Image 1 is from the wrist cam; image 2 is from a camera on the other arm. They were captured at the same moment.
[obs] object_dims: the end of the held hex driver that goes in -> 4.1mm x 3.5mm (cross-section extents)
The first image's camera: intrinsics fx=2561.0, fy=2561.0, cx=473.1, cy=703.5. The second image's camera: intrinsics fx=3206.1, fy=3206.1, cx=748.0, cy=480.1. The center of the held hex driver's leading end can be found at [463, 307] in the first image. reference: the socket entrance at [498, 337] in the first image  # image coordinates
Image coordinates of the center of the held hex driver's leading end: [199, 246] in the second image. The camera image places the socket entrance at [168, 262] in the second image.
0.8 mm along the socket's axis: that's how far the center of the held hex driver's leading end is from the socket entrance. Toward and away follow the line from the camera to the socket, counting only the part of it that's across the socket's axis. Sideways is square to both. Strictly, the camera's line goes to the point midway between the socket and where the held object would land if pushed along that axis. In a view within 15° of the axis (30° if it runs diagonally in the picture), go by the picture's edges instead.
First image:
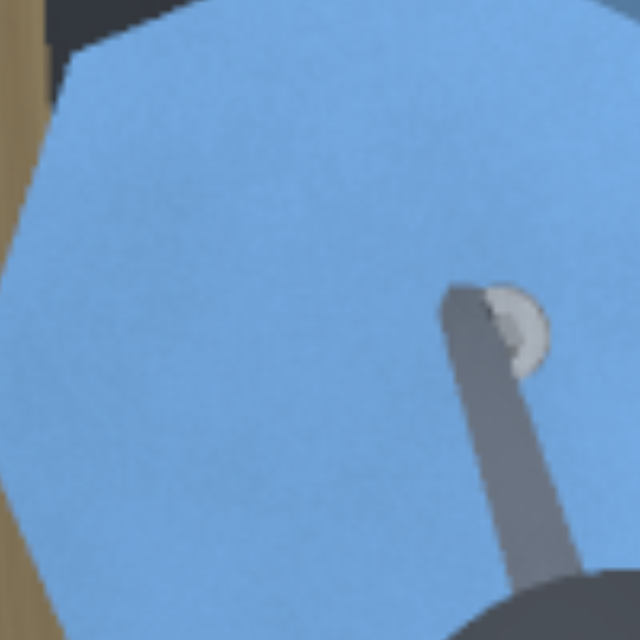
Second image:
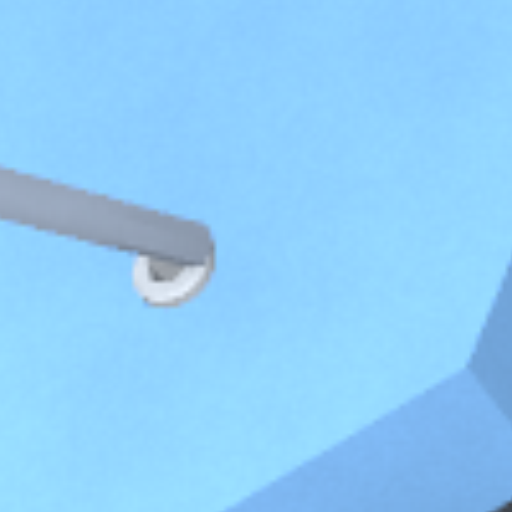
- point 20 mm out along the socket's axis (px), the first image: [401, 401]
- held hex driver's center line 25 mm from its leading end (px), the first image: [492, 402]
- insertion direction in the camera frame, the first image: [0.34, -0.34, 0.88]
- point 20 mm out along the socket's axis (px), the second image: [53, 130]
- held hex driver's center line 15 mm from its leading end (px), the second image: [68, 211]
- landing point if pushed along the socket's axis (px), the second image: [204, 252]
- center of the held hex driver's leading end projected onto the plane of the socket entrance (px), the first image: [467, 304]

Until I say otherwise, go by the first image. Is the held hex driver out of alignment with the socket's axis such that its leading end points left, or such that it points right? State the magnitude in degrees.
25 degrees left

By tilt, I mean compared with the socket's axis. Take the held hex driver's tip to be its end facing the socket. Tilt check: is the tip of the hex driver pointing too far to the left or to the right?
left

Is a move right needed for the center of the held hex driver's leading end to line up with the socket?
yes

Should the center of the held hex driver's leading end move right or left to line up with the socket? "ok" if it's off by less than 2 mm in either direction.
right

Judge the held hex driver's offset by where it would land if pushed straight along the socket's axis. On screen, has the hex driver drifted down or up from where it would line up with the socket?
Up

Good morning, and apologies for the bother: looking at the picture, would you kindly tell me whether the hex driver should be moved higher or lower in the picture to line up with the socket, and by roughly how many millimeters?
Lower, by 2 mm

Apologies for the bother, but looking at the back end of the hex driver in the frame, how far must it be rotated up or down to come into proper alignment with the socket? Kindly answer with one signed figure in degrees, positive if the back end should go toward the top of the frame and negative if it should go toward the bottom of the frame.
+2°

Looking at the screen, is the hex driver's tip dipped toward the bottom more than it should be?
No

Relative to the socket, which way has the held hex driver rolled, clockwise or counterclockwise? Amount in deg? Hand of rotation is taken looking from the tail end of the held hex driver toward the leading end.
Can't tell exactly from this view: probably between 13 degrees clockwise and 15 degrees counterclockwise. I'd look again from closer, or from another side.

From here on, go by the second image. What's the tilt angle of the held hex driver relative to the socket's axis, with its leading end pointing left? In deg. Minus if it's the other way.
-24

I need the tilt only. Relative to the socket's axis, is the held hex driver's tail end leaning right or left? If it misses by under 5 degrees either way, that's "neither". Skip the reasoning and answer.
left
